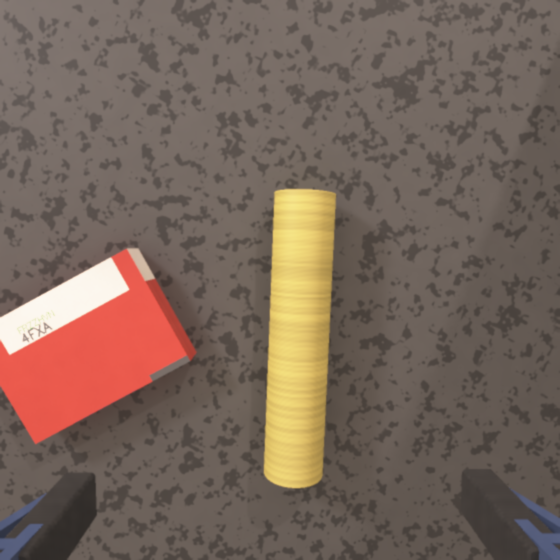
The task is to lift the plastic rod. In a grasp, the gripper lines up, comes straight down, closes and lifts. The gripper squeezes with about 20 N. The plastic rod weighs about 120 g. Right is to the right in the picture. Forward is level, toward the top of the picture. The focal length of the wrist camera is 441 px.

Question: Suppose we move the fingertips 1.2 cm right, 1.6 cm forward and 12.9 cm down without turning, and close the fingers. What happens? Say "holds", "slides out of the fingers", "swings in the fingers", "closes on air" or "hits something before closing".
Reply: holds

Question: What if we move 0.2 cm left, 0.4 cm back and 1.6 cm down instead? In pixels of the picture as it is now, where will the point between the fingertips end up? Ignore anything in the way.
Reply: [272, 475]

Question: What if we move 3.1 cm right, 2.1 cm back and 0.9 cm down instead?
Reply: [383, 543]

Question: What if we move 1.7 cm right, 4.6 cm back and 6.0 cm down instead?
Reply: [320, 519]

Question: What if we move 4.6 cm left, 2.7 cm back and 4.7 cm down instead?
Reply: [156, 494]

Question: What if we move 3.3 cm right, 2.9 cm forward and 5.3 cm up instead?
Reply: [513, 501]
